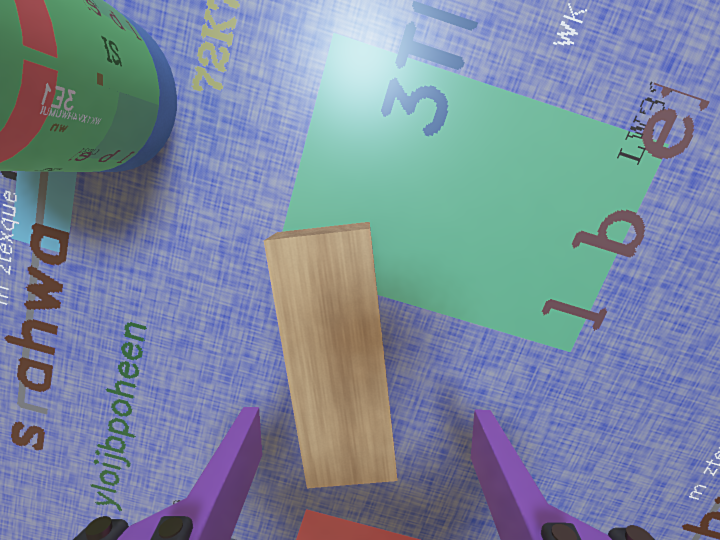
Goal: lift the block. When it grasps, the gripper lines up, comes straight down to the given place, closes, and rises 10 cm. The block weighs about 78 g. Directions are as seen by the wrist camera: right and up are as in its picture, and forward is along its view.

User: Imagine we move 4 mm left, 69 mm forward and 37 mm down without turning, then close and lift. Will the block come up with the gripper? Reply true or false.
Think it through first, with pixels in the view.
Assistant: Open fingertips: (288, 447) and (425, 449)
Their height above the table: 11 mm
Way in: clear.
The fingers overlap it by 13 mm from their tips.
Width at the pads: 46 mm
Once gripped, the pads press on it about 5° from head-on.
Weight: about 78 g
Center of mass: (337, 357), 52 mm horizontally from the middle of where it's gripped
The pads can hold that.
Answer: true

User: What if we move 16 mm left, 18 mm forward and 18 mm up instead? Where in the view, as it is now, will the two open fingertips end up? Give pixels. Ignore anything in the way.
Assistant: (231, 364) and (416, 366)

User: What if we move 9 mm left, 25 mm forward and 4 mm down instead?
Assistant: (254, 417) and (432, 419)
